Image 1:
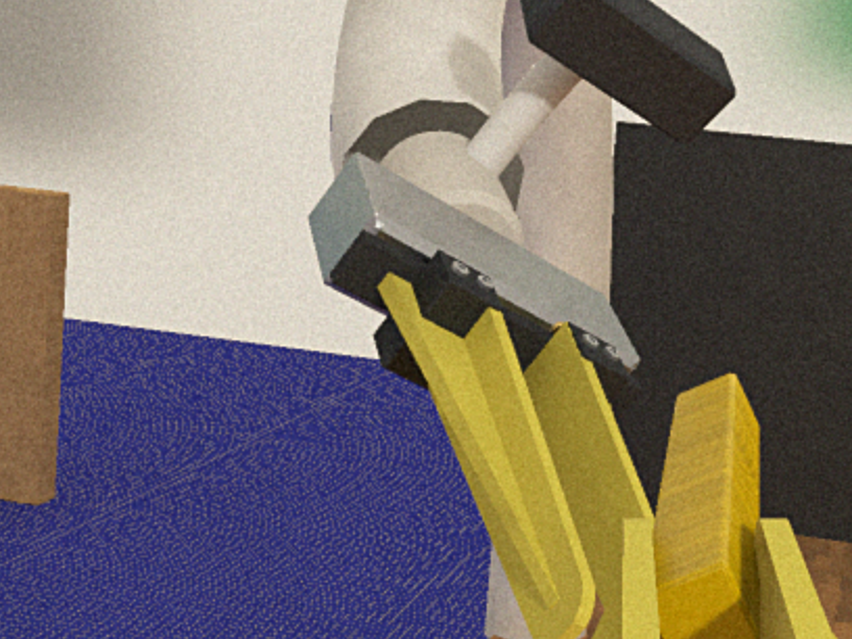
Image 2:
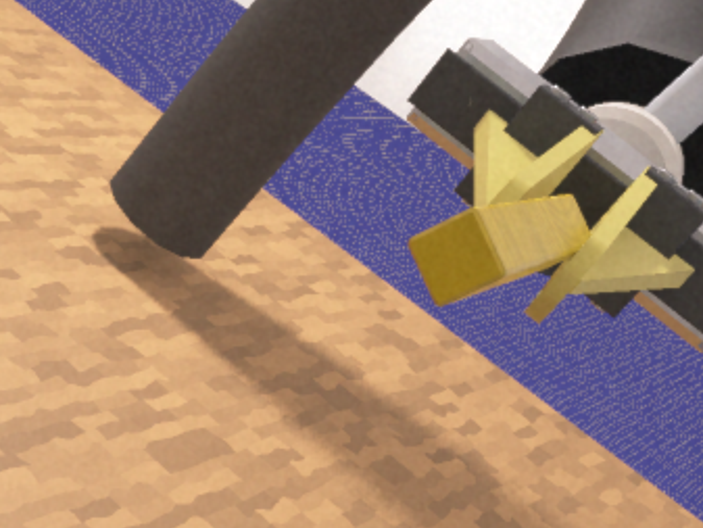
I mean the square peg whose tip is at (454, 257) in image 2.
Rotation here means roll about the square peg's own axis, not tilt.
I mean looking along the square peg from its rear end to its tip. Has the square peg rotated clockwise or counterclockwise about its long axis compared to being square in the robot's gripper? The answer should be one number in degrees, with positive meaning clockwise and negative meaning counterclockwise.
-25
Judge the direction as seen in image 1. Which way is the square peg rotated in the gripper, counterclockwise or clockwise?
Counterclockwise
